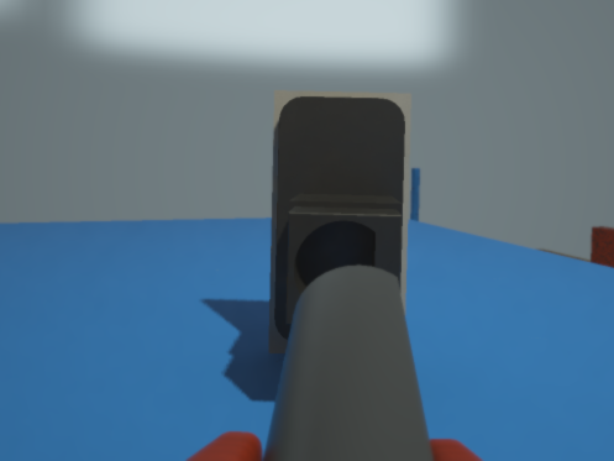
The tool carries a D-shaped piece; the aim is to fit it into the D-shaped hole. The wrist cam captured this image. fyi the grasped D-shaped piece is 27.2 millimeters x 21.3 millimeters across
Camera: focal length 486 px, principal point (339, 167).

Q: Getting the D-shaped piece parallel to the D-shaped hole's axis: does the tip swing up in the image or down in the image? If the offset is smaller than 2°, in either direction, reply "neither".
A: Down

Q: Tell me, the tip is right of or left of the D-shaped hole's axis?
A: Right

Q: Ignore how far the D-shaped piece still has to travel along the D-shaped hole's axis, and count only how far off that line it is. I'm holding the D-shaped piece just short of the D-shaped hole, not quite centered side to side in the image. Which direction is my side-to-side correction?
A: Leftward.

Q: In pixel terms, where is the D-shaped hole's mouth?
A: (343, 270)

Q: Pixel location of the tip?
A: (357, 321)

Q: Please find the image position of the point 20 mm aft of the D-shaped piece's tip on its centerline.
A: (359, 386)

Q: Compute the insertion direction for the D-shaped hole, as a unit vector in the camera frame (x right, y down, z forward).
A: [0.02, -0.01, 1.00]

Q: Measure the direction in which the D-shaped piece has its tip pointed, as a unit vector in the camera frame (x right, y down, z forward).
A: [0.02, -0.25, 0.97]

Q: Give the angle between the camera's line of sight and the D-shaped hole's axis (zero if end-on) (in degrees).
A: 13

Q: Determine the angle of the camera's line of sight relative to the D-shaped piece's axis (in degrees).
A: 32

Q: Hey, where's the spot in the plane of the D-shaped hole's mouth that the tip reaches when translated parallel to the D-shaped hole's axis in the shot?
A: (354, 270)
